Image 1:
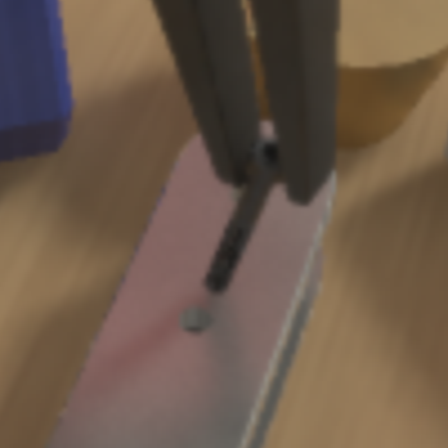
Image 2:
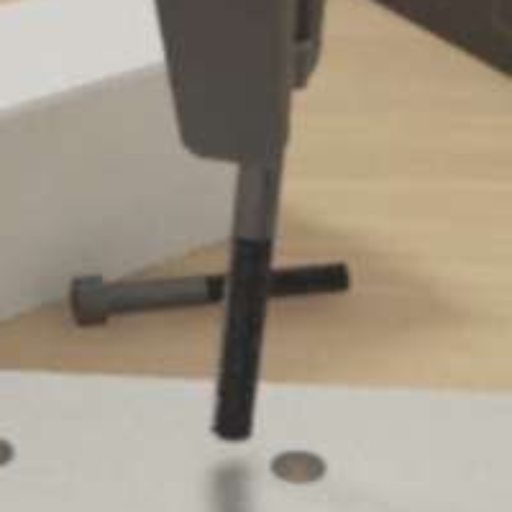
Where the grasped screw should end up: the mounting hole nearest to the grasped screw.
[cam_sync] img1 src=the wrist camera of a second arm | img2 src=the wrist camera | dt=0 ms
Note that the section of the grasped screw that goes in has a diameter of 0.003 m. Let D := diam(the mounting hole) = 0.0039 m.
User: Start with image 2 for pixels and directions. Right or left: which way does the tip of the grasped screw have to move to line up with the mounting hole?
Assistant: right
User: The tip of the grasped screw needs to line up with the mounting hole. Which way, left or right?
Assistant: right
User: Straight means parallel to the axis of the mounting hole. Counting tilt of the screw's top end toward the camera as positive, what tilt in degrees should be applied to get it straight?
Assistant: 13°
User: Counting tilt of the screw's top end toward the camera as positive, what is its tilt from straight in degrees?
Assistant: -13°
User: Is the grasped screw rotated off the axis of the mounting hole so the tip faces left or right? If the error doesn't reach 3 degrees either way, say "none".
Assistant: left
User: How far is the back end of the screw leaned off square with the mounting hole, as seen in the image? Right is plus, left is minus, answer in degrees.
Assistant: 4°
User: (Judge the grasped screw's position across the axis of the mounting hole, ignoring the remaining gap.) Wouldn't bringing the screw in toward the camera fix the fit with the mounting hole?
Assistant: Yes
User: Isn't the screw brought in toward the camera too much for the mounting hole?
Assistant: No
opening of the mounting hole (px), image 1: [195, 320]
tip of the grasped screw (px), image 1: [215, 283]
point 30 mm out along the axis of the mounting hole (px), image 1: [202, 135]
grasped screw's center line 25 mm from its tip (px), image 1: [270, 158]
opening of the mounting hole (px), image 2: [298, 466]
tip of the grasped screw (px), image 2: [230, 434]
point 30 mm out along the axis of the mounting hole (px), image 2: [327, 36]
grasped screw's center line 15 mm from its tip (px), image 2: [255, 214]
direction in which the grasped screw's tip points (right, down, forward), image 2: [-0.12, 0.87, 0.48]
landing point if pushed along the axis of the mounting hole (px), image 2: [229, 455]
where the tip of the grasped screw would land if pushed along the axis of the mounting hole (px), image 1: [215, 292]
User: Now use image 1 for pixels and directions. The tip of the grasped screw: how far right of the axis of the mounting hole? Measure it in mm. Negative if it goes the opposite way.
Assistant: 2.2
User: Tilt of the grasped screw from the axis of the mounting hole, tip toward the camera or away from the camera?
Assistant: away
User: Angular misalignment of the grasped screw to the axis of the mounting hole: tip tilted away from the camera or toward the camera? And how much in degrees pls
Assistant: away, 7 degrees
